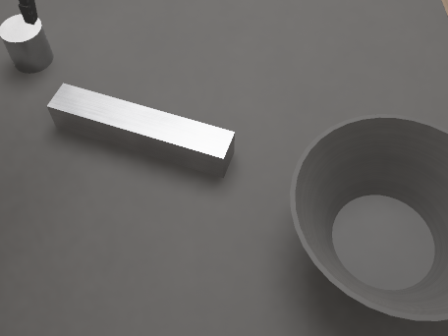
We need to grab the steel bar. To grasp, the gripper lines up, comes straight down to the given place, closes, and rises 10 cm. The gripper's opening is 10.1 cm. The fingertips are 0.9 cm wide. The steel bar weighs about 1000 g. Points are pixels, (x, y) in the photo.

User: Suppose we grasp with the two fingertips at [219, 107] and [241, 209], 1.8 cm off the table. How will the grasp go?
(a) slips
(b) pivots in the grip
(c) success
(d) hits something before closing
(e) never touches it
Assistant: a
